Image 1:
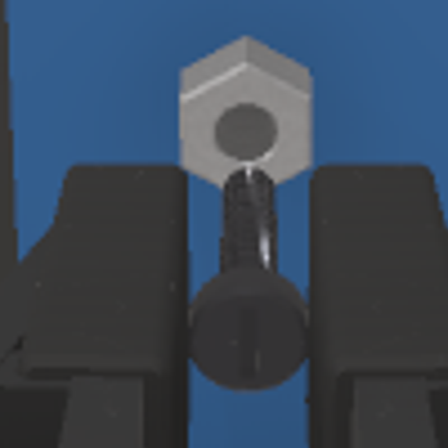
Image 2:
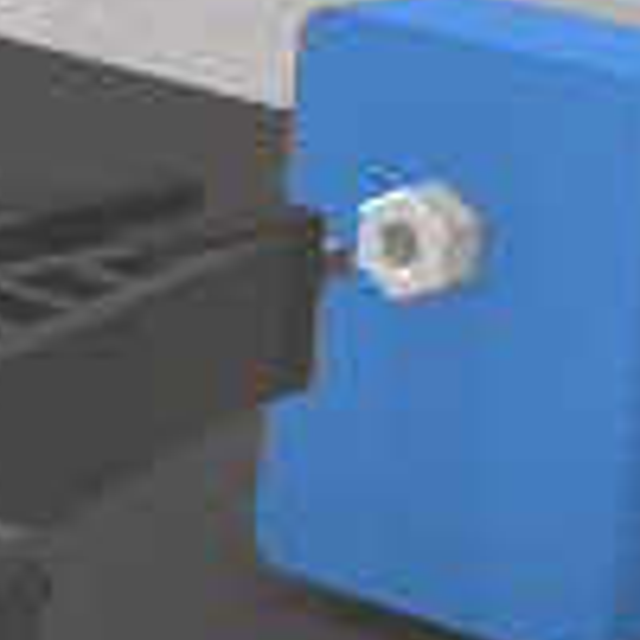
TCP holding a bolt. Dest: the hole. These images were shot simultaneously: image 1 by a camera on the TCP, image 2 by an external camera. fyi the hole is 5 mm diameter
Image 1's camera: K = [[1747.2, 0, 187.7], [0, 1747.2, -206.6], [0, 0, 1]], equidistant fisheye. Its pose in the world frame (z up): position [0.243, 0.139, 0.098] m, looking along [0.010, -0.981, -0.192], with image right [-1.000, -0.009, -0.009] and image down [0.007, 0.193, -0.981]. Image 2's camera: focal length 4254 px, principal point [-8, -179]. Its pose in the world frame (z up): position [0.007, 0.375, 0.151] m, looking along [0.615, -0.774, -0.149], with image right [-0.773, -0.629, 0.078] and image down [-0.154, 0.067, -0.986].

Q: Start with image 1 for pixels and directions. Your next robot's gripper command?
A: It's lined up and straight, so guide it straight in.
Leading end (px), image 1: [249, 190]
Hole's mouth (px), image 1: [246, 134]
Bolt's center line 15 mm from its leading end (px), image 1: [248, 282]
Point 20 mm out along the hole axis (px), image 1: [246, 242]
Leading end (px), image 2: [335, 260]
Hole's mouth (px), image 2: [397, 245]
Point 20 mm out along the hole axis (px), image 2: [283, 273]
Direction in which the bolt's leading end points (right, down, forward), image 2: [0.65, -0.07, 0.76]
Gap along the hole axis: 11 mm
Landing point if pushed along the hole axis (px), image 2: [399, 244]
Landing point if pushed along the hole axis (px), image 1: [248, 132]

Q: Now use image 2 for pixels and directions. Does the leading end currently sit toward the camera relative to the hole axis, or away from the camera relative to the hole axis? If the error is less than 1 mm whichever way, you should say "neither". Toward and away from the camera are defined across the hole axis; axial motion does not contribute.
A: neither
